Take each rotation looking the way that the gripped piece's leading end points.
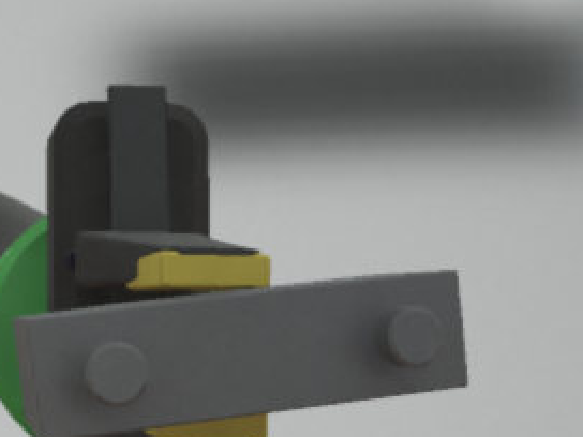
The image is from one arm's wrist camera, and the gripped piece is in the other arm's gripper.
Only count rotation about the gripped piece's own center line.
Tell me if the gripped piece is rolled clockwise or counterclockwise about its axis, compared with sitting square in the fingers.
Clockwise
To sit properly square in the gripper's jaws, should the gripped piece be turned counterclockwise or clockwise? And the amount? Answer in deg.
Counterclockwise, 8°
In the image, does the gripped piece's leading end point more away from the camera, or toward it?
Toward
